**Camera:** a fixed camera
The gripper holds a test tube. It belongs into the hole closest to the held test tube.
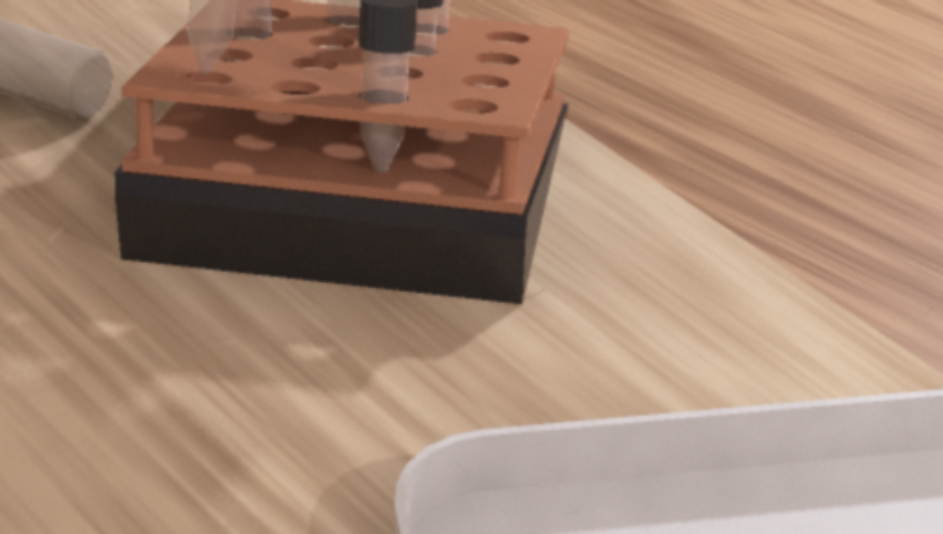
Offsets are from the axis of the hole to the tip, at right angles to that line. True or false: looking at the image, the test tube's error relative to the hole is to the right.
False
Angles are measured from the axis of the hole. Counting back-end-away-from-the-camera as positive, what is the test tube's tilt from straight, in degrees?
-5 degrees
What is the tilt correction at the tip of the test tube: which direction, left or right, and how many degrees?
Right, 6°
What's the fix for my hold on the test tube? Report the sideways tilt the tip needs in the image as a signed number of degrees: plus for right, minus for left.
6°
